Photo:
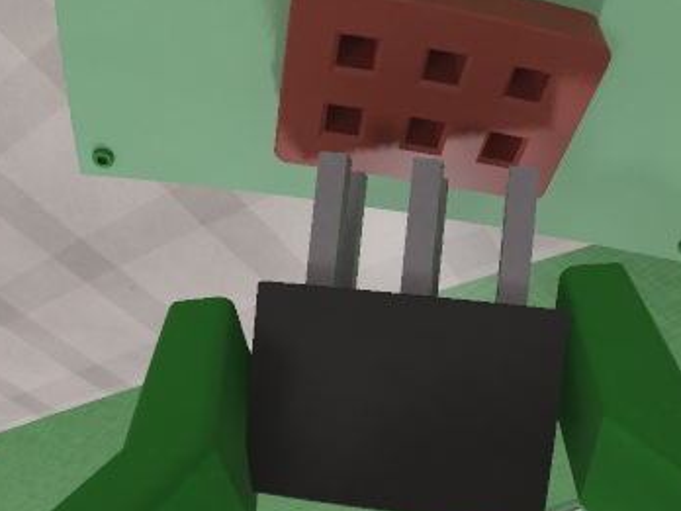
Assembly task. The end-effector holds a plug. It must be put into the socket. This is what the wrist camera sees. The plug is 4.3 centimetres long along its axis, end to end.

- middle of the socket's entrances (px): (434, 104)
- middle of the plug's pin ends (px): (432, 171)
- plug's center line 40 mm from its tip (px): (403, 464)
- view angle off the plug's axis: 79°
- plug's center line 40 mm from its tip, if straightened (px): (440, 444)
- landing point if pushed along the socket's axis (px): (430, 126)

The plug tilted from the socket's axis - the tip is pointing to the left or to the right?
right

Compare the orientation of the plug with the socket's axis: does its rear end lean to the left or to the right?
left

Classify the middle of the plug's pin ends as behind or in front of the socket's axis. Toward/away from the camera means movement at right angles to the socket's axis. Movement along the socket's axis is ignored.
behind

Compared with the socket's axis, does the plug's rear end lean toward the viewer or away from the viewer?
away

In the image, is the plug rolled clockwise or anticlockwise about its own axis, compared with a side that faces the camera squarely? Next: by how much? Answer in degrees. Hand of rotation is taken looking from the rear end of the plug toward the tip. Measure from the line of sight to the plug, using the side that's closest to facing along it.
anticlockwise, 5°

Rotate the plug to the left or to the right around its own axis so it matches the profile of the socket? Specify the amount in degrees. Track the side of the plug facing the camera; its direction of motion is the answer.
right, 17°
